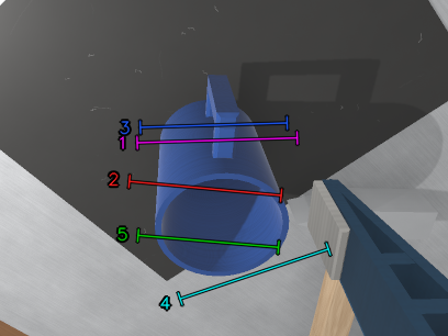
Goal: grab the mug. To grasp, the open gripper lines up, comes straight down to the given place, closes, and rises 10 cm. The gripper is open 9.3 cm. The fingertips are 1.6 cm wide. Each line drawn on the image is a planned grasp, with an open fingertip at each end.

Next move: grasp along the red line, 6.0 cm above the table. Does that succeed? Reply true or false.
true
